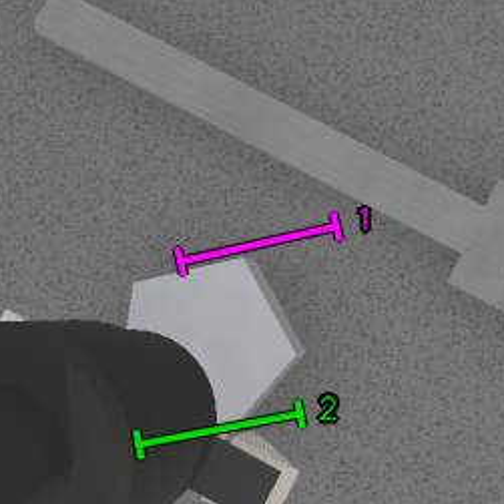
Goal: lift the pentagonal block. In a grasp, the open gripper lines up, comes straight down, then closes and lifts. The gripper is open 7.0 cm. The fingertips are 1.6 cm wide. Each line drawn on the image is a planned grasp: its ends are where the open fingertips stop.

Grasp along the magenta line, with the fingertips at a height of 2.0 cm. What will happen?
A finger hits the pentagonal block on the way in.
